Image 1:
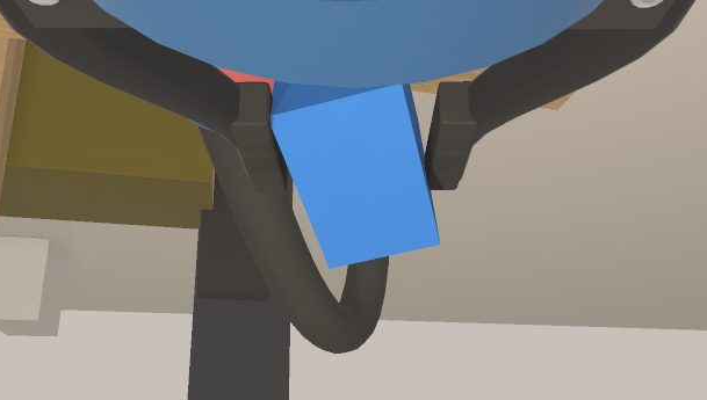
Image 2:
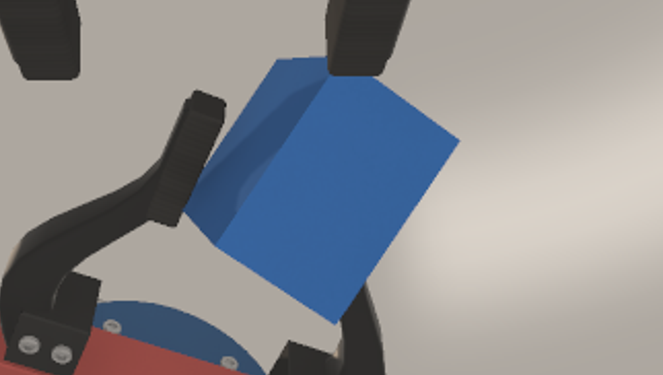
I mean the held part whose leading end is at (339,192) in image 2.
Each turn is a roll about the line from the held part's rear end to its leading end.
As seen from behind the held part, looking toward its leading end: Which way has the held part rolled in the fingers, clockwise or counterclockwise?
counterclockwise
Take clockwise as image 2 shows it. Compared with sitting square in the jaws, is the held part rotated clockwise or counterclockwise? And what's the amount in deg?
clockwise, 15 degrees
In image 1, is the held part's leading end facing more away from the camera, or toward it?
away
